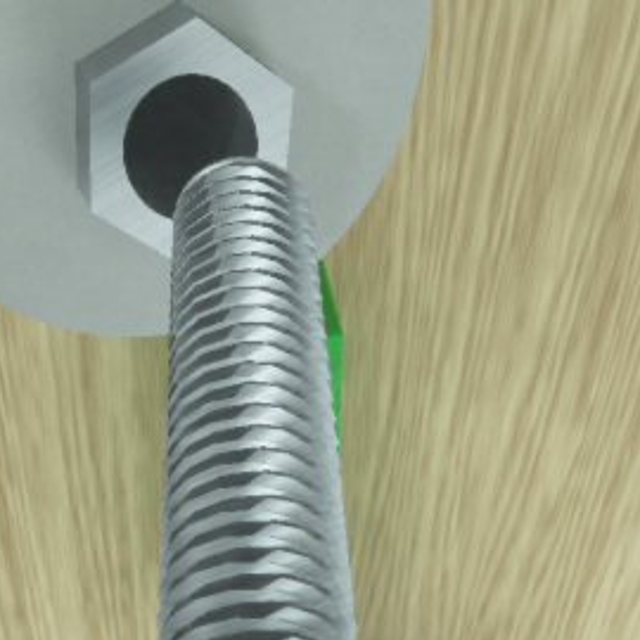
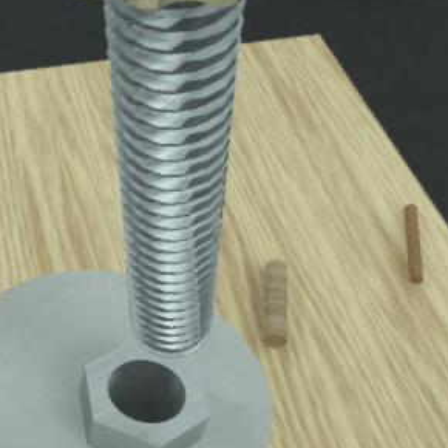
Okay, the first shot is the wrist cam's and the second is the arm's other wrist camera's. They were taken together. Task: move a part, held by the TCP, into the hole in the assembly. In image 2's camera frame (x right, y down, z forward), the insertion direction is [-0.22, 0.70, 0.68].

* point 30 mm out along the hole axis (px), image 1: x=247, y=218
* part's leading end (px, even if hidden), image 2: x=171, y=323
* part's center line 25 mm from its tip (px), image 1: x=246, y=330
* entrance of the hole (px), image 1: x=191, y=150
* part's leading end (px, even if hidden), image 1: x=243, y=222
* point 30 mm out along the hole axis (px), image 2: x=170, y=312
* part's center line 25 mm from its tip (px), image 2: x=171, y=265
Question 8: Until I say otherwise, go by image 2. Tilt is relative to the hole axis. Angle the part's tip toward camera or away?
toward
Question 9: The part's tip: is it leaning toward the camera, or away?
away
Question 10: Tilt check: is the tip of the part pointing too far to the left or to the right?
right
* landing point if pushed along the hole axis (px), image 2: x=149, y=394
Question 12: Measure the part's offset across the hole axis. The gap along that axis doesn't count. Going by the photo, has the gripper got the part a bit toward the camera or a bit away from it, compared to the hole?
A bit toward the camera, 1.1 mm.
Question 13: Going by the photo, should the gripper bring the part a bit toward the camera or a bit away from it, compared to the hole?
A bit away from the camera, 1.1 mm.
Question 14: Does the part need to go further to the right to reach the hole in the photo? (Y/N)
N
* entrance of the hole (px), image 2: x=147, y=390
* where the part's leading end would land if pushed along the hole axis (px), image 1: x=193, y=160
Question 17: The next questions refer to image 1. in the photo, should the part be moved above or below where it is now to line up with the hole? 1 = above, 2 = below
1
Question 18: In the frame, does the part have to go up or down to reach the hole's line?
It has to go up in the frame.
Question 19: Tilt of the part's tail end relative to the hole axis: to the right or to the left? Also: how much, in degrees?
16° left
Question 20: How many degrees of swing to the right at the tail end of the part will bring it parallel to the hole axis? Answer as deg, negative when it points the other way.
16
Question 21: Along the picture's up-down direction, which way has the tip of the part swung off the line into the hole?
Upward
